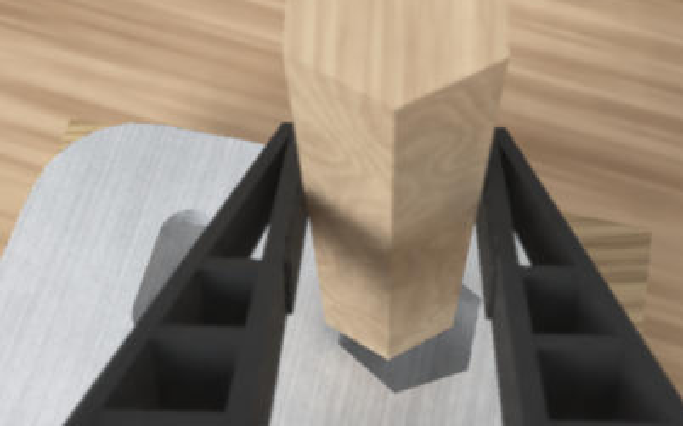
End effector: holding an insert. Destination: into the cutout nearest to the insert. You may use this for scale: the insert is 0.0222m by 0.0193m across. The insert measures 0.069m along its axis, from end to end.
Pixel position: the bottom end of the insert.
x=389, y=290
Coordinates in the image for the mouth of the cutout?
x=410, y=320
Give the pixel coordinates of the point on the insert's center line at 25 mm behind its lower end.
x=391, y=219
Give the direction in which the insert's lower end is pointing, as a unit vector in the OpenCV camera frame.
[-0.01, 0.44, 0.90]
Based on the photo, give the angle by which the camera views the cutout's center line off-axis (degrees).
19.6°
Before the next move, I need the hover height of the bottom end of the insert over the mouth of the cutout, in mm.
4 mm
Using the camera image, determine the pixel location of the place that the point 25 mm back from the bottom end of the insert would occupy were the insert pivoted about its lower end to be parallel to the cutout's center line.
x=391, y=219
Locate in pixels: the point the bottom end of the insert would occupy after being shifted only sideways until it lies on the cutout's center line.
x=411, y=312
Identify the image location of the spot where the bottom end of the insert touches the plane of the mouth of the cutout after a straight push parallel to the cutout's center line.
x=389, y=298
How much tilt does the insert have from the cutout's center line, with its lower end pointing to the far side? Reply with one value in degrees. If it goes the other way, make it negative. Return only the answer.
0.0
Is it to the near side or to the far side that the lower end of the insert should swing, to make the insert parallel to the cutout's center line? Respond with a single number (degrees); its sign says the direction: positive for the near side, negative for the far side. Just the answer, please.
0.0
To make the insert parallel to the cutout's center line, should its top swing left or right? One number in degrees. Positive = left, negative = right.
0.0
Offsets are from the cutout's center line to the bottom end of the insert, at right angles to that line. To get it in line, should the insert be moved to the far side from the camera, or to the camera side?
To the camera side, 3 mm.
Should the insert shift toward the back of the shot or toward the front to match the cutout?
Toward the front
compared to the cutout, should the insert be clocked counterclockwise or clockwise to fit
clockwise
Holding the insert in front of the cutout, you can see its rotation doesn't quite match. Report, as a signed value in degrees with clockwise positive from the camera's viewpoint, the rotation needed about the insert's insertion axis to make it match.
+10.7 degrees
